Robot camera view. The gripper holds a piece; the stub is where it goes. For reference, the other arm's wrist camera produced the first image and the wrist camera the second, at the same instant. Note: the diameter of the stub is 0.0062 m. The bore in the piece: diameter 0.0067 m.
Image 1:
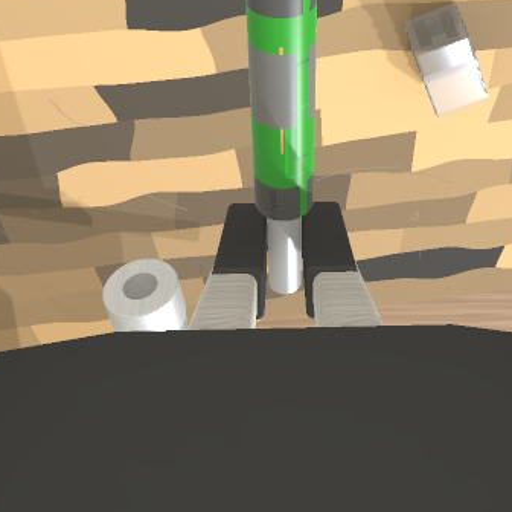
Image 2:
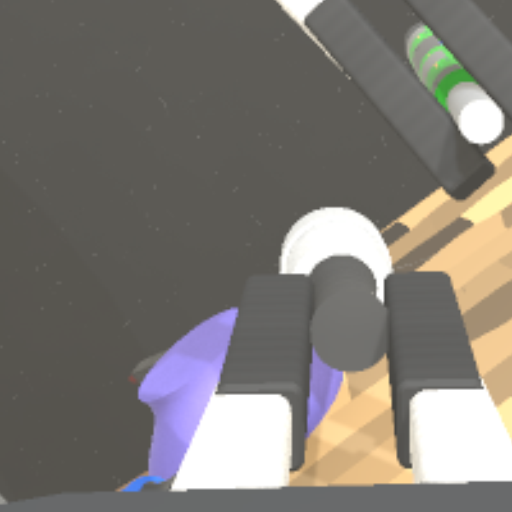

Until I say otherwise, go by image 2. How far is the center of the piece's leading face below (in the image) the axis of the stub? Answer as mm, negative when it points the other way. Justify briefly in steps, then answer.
Leading end at (333, 259), stub at (481, 121)
Gap along the axis ≈ 1.1 mm
Pushed straight on, it lands at (333, 257)
Its miss has a component of 133.9 px down in the image
Scale that way ≈ 7.06 px/mm
Offset = 133.9 / 7.06 = 19.0 mm
So: 19.0
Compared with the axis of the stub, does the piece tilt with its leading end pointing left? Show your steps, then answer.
Leading end at (333, 259)
30 mm back along its center line: (344, 302)
If it were straight, that would be at (331, 323)
The difference has a component of 12.9 px right
At about 8.6 px/mm, that's 12.9 / 8.6 = 1.5 mm
Its back end leans asin(1.5 / 30) = 3° that way, so its leading end points left
So: Yes
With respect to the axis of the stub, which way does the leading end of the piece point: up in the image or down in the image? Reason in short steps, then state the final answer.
Leading end at (333, 259)
30 mm back along its center line: (344, 302)
If it were straight, that would be at (331, 323)
The difference has a component of 21.0 px up in the image
At about 8.33 px/mm, that's 21.0 / 8.33 = 2.5 mm
Its back end leans asin(2.5 / 30) = 5° that way, so its leading end points down in the image
So: Down
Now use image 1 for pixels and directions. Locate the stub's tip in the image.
(285, 281)
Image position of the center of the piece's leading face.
(140, 285)
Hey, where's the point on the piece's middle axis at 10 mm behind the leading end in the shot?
(150, 319)
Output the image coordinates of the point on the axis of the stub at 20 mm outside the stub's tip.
(285, 343)
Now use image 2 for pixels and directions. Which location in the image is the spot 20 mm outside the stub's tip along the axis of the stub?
(498, 145)
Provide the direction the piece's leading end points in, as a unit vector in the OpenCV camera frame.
[-0.10, -0.05, 0.99]
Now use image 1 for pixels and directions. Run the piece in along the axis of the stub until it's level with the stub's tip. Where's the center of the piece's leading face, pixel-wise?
(139, 282)
